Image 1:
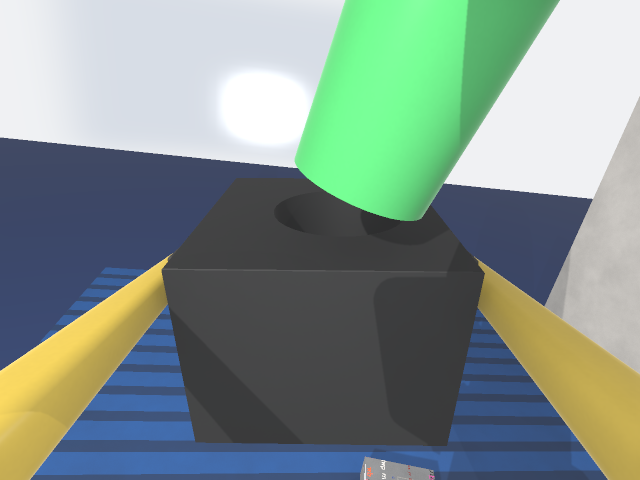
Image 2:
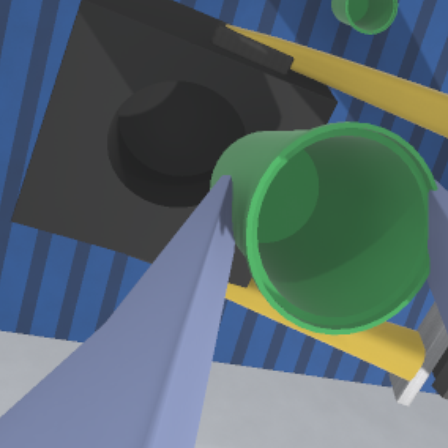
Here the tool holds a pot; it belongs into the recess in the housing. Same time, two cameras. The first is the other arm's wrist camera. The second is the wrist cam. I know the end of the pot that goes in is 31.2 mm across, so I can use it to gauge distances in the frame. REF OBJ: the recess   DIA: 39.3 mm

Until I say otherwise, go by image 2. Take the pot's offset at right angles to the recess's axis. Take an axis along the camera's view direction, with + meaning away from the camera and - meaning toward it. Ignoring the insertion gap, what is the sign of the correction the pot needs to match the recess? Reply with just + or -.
-
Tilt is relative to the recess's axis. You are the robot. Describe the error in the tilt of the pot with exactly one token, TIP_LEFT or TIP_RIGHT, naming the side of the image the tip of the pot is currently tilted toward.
TIP_LEFT
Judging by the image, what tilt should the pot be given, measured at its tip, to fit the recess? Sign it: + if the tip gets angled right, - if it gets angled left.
11°
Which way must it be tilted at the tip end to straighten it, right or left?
right
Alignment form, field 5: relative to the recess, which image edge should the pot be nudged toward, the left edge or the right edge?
Left edge
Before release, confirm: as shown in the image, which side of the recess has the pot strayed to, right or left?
Right
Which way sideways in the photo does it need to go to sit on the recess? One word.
left
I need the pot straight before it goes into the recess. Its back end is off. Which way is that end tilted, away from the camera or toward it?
Toward the camera.
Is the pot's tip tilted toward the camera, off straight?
No.
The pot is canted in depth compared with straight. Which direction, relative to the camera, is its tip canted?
Away from the camera
